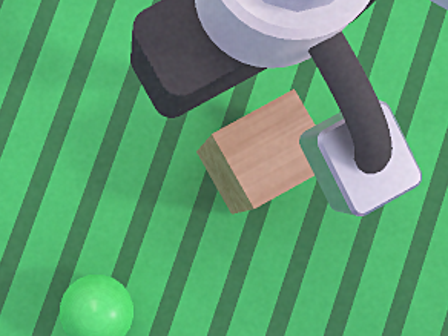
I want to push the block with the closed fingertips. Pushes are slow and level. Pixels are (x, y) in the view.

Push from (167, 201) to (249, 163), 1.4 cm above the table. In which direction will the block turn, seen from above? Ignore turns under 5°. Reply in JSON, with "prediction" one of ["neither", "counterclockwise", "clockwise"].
{"prediction": "neither"}
